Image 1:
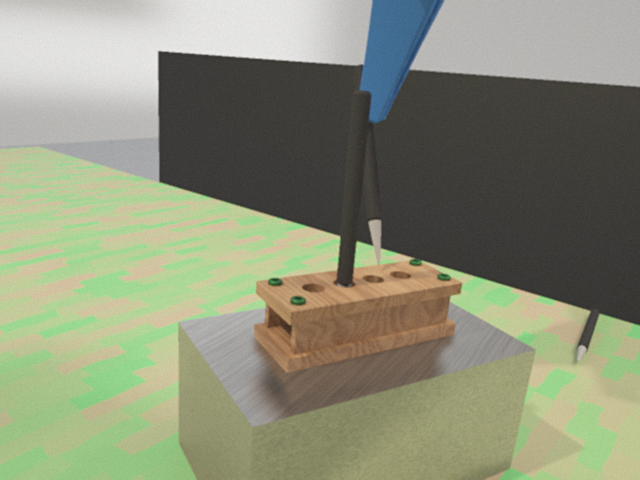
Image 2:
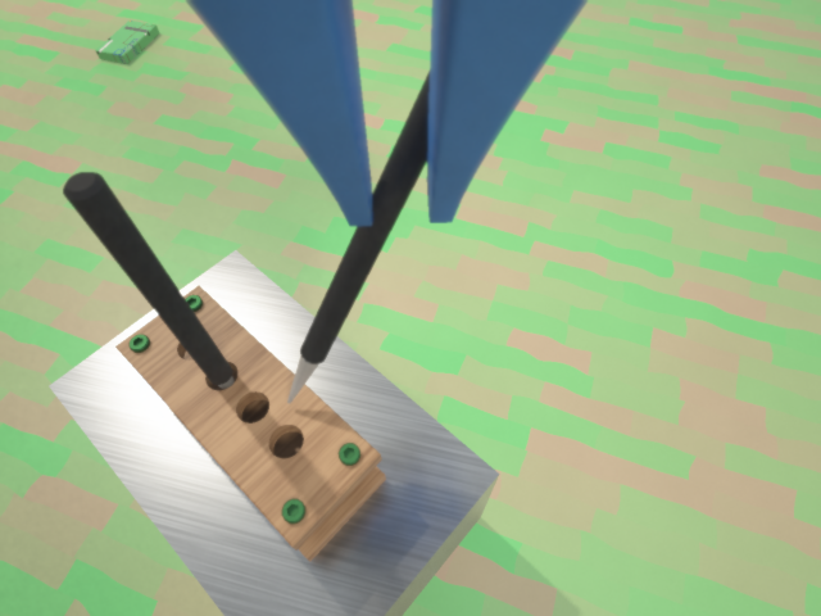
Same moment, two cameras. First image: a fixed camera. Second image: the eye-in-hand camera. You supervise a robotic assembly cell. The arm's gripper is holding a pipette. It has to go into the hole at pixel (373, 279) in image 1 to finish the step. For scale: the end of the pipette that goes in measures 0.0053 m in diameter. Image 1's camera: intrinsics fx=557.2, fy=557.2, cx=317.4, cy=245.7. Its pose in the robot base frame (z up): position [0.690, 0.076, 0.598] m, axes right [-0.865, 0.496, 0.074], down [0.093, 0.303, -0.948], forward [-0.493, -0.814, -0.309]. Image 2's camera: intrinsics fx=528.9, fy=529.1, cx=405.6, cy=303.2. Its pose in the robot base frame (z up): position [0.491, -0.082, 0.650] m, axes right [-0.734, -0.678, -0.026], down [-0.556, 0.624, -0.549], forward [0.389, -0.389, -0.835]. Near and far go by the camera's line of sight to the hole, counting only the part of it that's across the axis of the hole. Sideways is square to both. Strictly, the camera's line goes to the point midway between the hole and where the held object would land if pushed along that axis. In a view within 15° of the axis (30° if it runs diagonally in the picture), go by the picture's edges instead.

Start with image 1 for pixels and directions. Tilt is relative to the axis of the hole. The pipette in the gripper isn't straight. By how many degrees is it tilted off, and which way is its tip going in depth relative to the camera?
29°, tip toward the camera
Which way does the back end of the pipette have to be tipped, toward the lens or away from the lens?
Toward the lens
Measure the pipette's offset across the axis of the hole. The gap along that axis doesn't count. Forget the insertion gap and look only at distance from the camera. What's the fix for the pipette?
Move it toward the camera.
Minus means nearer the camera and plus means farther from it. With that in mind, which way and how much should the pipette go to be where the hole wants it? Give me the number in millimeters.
-10.3 mm
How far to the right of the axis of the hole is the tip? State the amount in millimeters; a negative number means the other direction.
+1.6
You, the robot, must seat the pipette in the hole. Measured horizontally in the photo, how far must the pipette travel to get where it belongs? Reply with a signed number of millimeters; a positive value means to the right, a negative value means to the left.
-1.6 mm
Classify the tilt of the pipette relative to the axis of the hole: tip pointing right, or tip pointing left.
right
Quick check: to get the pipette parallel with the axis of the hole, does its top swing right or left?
right
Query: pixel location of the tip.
(378, 264)
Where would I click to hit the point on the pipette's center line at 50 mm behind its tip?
(368, 152)
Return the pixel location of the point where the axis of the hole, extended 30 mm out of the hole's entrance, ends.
(381, 206)
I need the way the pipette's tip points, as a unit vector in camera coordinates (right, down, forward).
[0.07, 0.97, -0.21]
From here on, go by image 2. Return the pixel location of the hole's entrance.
(252, 407)
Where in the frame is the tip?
(289, 402)
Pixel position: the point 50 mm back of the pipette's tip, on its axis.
(359, 259)
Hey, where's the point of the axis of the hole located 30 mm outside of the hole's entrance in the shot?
(216, 354)
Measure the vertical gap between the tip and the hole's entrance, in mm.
2.8 mm
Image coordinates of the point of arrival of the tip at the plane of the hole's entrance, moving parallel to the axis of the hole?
(291, 406)
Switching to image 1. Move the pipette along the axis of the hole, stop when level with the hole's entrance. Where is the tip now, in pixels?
(378, 270)
